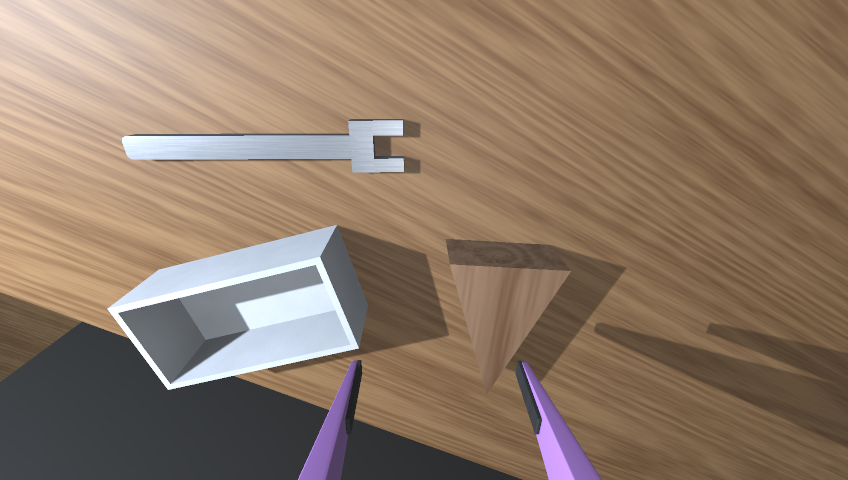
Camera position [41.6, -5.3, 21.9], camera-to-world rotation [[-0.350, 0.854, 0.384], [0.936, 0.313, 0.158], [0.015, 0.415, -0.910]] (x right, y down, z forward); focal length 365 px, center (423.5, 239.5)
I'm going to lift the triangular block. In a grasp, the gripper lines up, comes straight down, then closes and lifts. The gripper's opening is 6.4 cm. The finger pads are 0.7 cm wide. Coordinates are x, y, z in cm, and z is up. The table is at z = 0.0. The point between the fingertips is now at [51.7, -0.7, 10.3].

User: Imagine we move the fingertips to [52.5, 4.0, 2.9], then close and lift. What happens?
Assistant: It's held firmly, and lifts cleanly.

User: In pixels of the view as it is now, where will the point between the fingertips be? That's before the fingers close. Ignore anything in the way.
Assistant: [497, 309]

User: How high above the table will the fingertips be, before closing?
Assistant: 2.9 cm
